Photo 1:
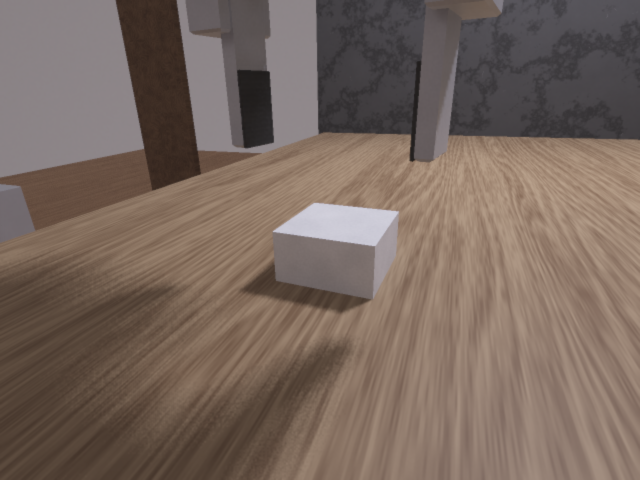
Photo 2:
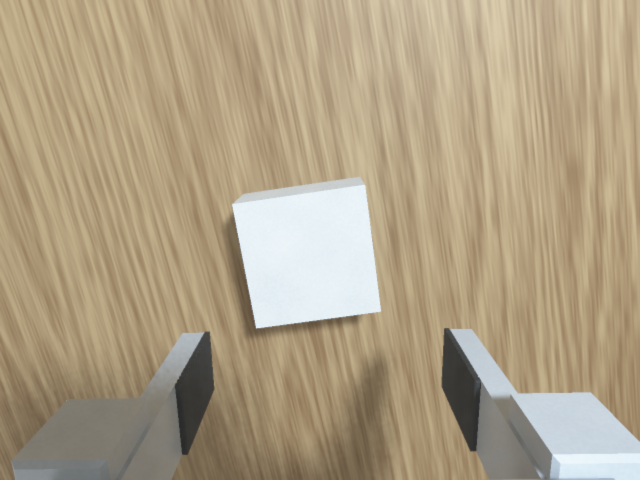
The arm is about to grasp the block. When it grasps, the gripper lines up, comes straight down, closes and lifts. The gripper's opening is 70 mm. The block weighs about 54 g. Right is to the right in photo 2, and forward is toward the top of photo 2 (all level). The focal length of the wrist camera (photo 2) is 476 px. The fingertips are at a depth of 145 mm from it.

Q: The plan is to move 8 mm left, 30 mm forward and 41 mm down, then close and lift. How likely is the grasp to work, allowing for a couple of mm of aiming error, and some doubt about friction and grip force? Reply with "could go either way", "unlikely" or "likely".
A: likely

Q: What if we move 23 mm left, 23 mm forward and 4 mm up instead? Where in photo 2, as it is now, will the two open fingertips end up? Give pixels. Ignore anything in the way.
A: [123, 293] and [368, 289]

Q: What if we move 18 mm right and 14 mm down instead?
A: [276, 340] and [486, 337]

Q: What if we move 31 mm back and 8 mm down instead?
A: [222, 433] and [430, 430]
